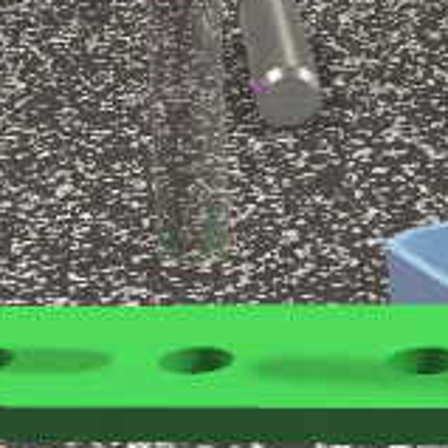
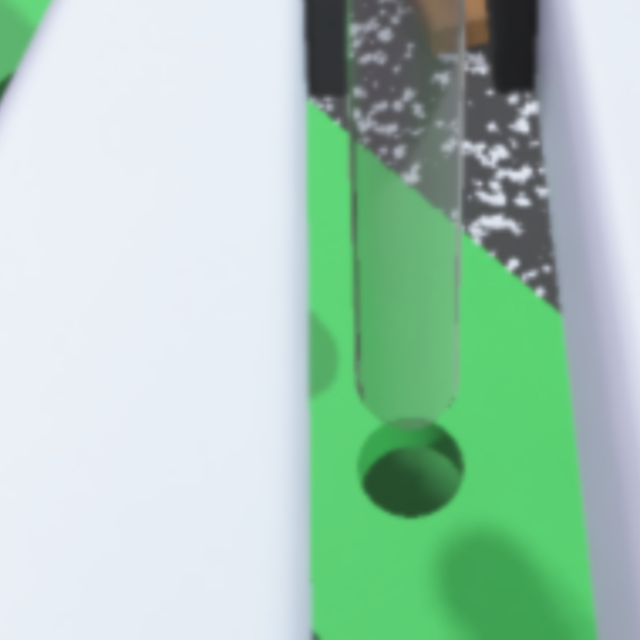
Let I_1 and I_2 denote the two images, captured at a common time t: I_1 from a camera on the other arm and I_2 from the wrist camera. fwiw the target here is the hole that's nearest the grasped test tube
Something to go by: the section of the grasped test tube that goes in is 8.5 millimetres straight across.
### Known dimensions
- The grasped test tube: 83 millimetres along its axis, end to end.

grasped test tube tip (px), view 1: x=194, y=255
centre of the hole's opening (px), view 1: x=196, y=360
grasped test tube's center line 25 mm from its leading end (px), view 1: x=185, y=45
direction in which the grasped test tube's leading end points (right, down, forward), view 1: [0.06, 0.94, 0.33]
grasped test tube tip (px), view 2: x=406, y=385
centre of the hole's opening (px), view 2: x=410, y=466
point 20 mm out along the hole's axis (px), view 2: x=402, y=324
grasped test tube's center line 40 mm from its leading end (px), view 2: x=405, y=54
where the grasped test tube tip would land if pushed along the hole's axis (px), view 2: x=412, y=477
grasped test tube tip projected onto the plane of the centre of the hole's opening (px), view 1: x=202, y=362
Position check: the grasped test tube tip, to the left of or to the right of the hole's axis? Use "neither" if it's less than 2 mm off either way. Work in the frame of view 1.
neither
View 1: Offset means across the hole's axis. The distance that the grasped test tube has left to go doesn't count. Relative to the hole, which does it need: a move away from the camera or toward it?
away
